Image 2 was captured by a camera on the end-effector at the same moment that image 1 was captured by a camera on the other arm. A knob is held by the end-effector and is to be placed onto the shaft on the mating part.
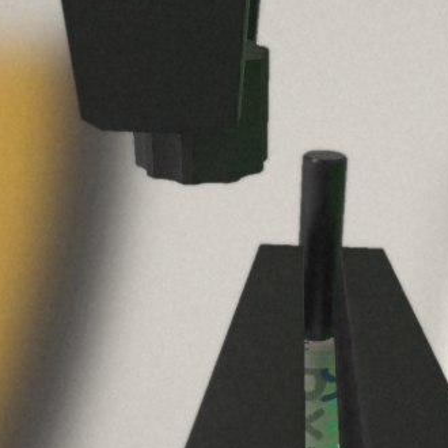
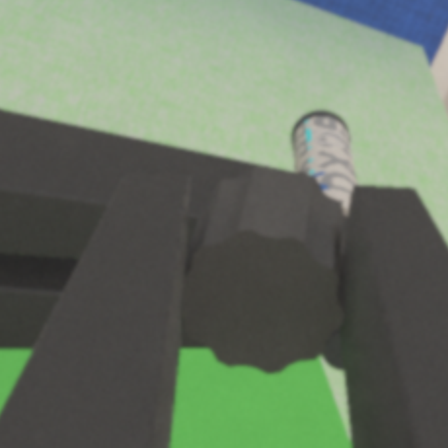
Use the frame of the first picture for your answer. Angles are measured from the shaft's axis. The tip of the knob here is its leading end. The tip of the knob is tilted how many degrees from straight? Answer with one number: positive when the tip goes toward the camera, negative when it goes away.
-6°

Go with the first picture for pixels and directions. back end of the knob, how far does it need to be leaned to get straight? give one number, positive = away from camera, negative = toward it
+6°

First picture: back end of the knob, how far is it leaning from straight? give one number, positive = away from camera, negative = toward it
-6°

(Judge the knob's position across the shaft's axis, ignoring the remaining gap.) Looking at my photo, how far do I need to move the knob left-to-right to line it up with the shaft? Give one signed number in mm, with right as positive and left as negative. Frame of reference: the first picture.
+16.1 mm

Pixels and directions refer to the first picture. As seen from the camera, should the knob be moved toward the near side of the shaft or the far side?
far

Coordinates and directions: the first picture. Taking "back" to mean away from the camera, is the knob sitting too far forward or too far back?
too far forward

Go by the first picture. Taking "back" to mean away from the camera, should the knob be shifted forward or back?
back
